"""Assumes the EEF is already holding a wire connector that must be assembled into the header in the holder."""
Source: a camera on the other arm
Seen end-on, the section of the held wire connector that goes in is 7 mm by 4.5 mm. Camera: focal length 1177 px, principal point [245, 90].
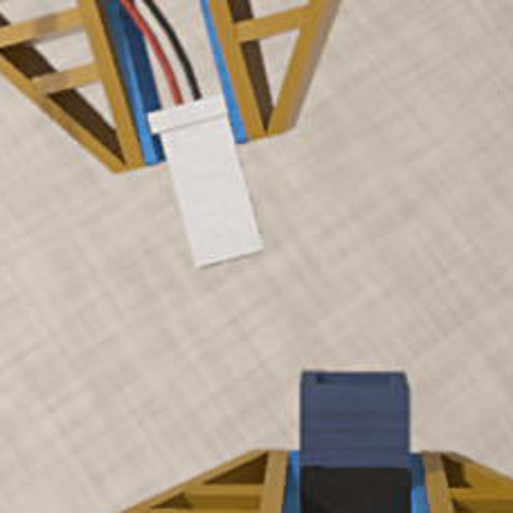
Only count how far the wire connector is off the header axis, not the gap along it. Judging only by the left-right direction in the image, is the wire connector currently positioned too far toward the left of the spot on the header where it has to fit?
Yes

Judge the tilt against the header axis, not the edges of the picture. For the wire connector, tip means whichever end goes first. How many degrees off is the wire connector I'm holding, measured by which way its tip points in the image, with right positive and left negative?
15°

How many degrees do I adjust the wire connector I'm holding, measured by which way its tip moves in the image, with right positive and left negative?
-15°

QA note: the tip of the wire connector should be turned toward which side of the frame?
Left
